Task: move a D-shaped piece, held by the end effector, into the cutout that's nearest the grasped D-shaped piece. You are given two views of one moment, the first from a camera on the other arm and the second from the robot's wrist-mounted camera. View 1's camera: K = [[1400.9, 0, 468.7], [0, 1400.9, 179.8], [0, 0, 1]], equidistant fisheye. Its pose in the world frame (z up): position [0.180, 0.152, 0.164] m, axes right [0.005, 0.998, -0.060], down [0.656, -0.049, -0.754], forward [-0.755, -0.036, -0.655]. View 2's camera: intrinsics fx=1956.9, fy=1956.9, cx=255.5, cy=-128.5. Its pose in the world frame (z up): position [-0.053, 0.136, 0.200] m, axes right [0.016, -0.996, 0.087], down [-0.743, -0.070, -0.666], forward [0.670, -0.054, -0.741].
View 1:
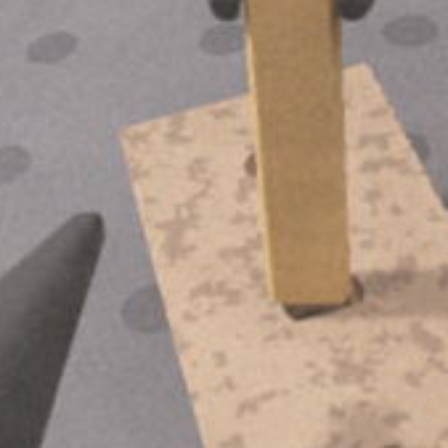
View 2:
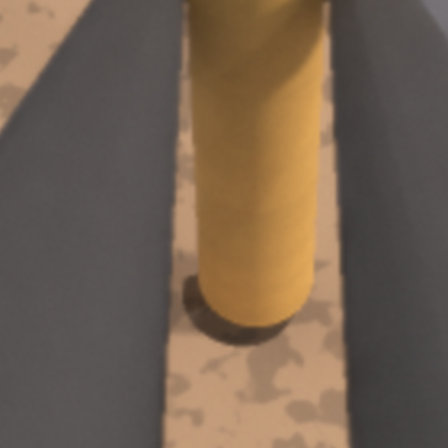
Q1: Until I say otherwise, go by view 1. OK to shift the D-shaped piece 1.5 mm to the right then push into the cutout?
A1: Not yet. Tilt the D-shaped piece's back end 5 degrees to the left, pivoting on its lower end. Twist it 19 degrees anticlockwise, as seen from its back end. Then make that move, and guide it straight in.
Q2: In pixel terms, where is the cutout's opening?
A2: x=322, y=296
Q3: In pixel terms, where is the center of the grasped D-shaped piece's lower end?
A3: x=309, y=286
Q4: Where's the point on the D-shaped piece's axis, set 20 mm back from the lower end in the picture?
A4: x=302, y=172
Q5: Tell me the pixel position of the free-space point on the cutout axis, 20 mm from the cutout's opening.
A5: x=302, y=187
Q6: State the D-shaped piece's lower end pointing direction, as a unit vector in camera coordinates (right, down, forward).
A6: [-0.03, 0.77, 0.64]
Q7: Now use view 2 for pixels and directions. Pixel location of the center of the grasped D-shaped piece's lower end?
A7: x=256, y=274
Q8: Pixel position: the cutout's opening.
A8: x=239, y=294
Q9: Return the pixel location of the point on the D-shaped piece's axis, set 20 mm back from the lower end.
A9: x=256, y=164
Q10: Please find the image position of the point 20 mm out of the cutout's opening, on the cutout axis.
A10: x=257, y=183
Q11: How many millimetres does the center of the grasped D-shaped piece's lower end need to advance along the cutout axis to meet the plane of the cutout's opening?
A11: 2.8 mm
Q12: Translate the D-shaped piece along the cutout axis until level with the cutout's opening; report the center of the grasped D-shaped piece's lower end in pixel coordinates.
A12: x=253, y=288
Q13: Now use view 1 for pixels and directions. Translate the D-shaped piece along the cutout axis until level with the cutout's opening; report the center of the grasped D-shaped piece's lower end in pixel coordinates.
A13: x=312, y=300
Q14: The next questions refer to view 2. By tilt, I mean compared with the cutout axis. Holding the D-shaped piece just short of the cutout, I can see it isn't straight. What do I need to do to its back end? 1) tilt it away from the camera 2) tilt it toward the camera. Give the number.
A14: 1
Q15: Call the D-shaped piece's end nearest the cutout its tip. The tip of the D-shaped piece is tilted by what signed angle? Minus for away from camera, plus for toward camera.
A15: -2°
